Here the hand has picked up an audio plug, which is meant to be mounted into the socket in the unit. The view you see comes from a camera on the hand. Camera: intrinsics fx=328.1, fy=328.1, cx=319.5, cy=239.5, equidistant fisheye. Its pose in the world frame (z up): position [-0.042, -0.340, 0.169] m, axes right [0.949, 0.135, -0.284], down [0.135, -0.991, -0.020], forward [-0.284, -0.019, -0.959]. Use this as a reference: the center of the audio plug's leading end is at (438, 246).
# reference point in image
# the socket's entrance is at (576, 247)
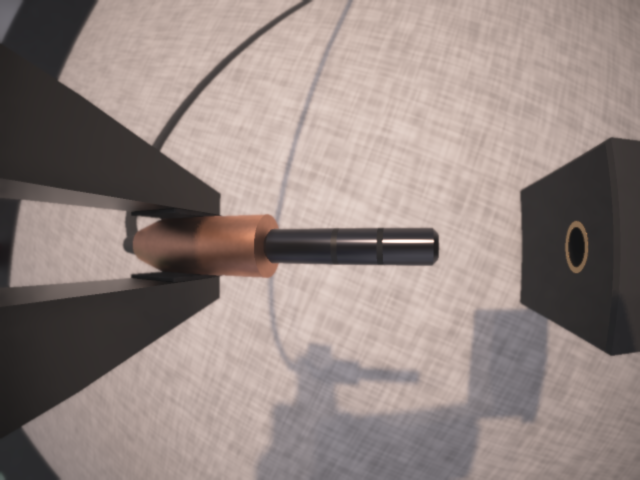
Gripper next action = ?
It's lined up and straight, so slide it straight in.

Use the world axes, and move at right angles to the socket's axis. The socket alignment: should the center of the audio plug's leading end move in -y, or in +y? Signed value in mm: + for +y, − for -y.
-0.2

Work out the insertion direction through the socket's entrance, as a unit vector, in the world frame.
[0.99, 0.14, 0.00]

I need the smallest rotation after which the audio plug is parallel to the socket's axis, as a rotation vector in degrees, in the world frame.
[0, 0, 0]

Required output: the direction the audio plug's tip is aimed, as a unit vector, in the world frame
[0.99, 0.14, 0.00]

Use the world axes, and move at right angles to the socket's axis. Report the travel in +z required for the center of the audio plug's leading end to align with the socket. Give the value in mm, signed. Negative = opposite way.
0.1
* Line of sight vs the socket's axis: 62°
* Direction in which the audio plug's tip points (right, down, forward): [0.96, 0.00, -0.28]
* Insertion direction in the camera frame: [0.96, 0.00, -0.28]
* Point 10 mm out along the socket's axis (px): (526, 247)
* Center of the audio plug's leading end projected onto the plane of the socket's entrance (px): (575, 246)
